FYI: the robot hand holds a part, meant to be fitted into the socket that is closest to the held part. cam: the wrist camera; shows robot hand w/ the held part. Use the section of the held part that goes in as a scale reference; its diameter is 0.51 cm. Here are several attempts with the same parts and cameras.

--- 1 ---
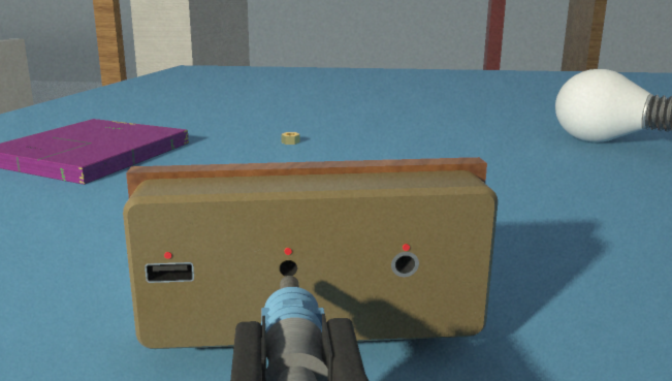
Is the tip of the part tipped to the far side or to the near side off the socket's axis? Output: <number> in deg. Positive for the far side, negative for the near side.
0
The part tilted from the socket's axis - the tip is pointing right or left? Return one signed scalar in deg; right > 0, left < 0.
0
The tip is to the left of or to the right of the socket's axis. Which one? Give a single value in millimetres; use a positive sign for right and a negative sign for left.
0
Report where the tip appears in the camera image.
(289, 283)
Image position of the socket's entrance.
(288, 268)
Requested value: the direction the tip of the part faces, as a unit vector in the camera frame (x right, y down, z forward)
[-0.04, -0.26, 0.96]

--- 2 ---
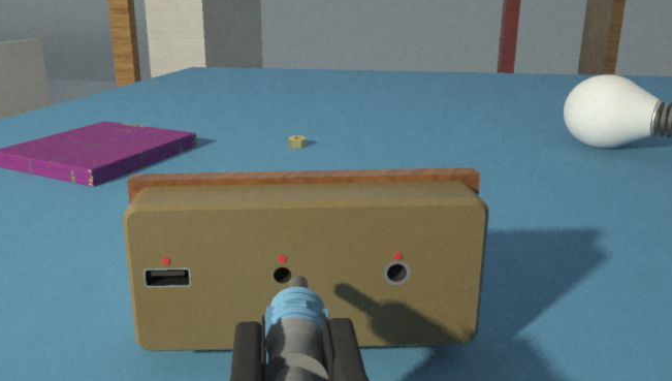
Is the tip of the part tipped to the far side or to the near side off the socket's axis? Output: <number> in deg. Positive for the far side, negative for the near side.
0
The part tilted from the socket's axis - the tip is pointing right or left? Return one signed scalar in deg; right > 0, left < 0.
3
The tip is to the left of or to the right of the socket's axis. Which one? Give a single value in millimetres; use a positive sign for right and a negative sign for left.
4
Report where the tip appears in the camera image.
(298, 283)
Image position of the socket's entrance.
(282, 275)
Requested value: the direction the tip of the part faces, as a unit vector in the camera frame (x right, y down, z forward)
[0.03, -0.26, 0.96]

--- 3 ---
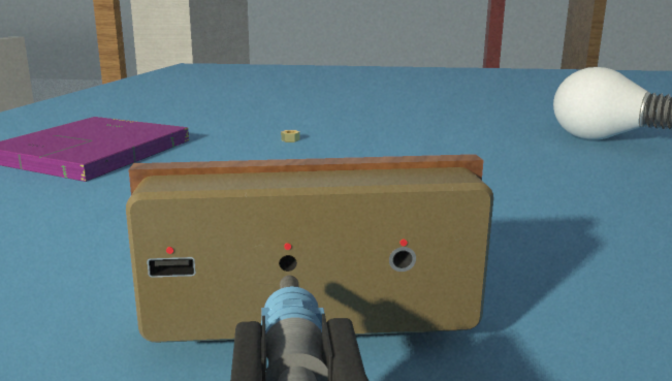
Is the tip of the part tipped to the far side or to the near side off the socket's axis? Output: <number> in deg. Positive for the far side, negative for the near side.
0
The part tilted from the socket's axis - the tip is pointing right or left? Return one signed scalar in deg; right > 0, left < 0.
0
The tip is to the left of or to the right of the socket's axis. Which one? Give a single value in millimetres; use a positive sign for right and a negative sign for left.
0
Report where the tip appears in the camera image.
(289, 283)
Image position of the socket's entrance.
(287, 263)
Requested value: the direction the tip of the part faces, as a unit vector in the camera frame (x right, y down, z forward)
[-0.04, -0.27, 0.96]
